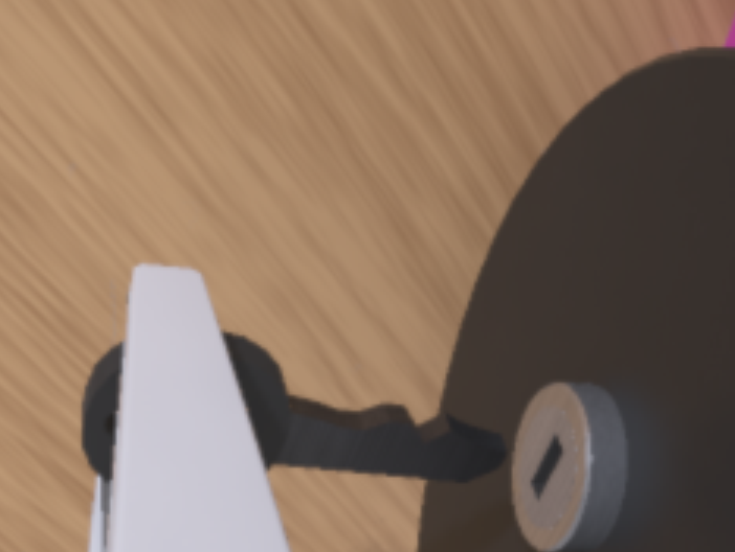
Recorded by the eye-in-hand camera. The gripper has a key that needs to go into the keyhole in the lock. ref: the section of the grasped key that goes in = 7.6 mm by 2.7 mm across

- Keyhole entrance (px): (547, 467)
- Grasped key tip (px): (500, 451)
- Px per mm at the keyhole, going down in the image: 9.2
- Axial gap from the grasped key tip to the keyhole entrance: 7 mm
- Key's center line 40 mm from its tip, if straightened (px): (123, 423)
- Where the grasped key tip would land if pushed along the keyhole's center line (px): (561, 455)
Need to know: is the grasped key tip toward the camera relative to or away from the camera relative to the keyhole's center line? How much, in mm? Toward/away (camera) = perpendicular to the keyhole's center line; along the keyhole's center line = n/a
Toward, 3 mm
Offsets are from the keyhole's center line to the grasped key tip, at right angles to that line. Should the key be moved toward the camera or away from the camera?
away from the camera
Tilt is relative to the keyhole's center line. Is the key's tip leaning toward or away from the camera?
It's leaning away from the camera.
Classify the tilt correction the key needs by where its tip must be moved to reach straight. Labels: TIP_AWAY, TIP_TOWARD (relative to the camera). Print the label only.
TIP_TOWARD
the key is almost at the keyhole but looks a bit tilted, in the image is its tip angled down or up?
its tip is angled down.
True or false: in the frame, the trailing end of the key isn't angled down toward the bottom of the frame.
True
